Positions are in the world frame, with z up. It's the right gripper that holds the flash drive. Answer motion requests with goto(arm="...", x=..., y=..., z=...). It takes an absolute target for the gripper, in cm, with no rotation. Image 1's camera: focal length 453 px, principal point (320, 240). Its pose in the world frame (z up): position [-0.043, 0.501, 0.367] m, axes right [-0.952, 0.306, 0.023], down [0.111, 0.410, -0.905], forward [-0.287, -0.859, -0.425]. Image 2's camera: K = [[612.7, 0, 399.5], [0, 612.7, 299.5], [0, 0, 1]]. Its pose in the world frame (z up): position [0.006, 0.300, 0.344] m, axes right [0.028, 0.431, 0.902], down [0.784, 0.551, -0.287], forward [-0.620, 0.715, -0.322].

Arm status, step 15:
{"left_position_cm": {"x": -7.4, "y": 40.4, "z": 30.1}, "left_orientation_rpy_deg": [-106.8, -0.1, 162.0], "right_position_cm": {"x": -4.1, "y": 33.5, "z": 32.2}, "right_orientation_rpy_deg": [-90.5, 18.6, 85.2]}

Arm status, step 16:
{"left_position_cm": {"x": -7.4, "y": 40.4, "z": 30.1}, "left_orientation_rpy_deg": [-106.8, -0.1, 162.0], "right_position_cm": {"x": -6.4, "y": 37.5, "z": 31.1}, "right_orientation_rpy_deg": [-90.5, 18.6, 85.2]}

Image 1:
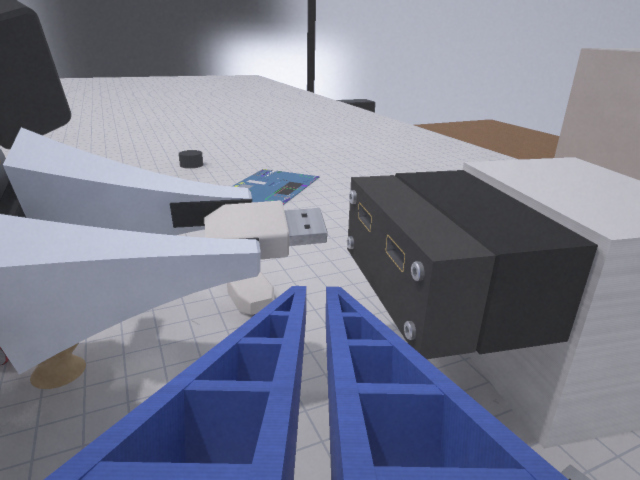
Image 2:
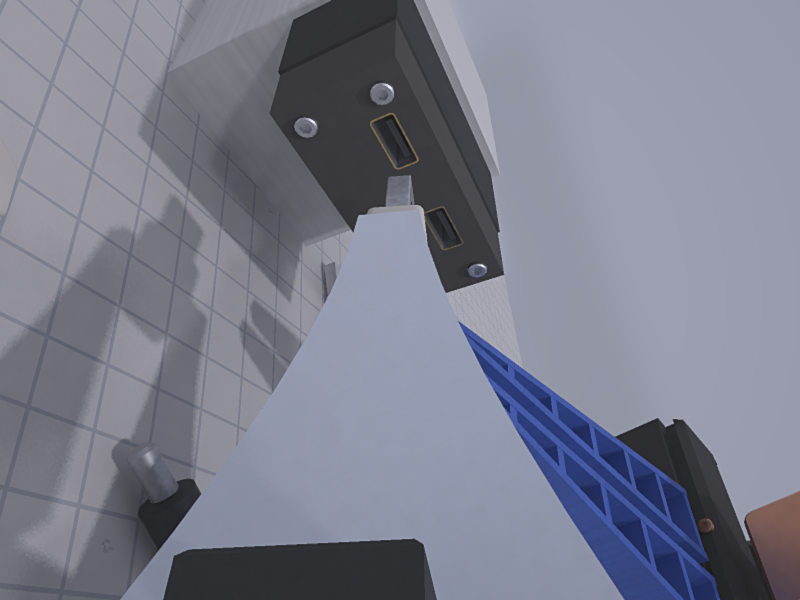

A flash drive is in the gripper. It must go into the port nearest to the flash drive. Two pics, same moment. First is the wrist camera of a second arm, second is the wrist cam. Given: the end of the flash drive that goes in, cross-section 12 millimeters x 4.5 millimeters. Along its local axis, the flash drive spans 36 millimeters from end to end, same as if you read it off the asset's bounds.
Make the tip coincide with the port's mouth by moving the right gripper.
goto(arm="right", x=-7.9, y=37.2, z=31.1)

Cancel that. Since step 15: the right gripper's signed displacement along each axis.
{"x": -2.3, "y": 4.0, "z": -1.1}
